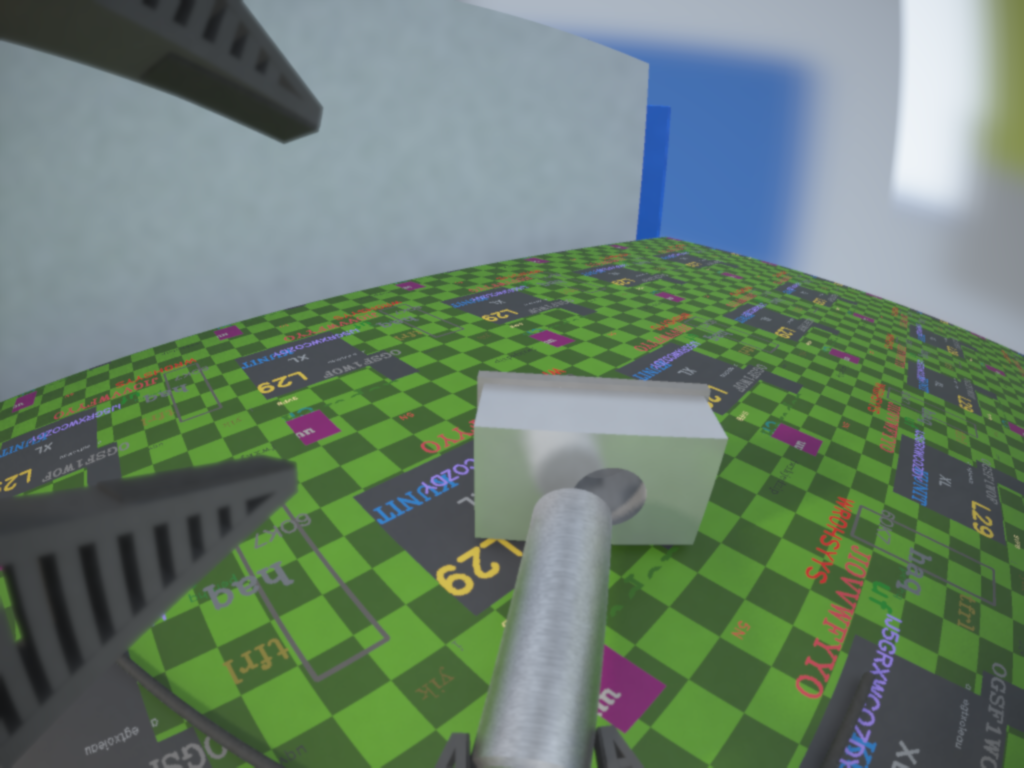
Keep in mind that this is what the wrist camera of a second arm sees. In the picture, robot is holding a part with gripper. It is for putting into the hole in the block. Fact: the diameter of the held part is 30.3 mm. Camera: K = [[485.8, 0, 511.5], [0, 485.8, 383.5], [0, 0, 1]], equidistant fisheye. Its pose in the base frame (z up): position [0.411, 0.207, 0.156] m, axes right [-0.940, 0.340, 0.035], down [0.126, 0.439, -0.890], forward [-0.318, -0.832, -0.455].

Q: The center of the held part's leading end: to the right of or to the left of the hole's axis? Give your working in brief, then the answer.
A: Tip at (572, 515), hole at (608, 498)
Gap along the axis ≈ 11.9 mm
Pushed straight in, it lands at (571, 495)
Its miss has a component of 36.9 px to the left
Scale that way ≈ 2.48 px/mm
Offset = 36.9 / 2.48 = 14.9 mm
So: Left
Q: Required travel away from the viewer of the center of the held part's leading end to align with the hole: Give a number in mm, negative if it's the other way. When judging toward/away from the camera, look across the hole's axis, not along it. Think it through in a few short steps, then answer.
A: Tip at (572, 515), hole at (608, 498)
Gap along the axis ≈ 11.9 mm
Pushed straight in, it lands at (571, 495)
Its miss has a component of 7.6 px toward the viewer
Scale that way ≈ 1.87 px/mm
Offset = 7.6 / 1.87 = 4.1 mm
So: +4.1
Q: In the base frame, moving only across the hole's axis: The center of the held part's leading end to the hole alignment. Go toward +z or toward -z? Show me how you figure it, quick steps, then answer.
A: Move to the right ≈ 14.9 mm, along [-0.90, 0.38, 0.21]
Move away from the viewer ≈ 4.1 mm, along [-0.20, 0.08, -0.98]
z: 14.9 × 0.21 + 4.1 × -0.98 = -0.9 mm
So: -z
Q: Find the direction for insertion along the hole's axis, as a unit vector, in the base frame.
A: [-0.39, -0.92, 0.00]
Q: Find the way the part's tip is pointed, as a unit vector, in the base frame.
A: [-0.51, -0.86, 0.02]
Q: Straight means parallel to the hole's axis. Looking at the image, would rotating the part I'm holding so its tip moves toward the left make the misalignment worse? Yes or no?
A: No
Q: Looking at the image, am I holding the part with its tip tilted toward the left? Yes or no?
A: No
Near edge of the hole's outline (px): (606, 468)
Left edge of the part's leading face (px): (539, 515)
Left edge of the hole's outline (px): (571, 503)
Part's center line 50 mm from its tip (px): (556, 622)
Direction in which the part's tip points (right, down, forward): [0.19, -0.46, 0.87]
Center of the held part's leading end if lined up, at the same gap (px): (612, 518)
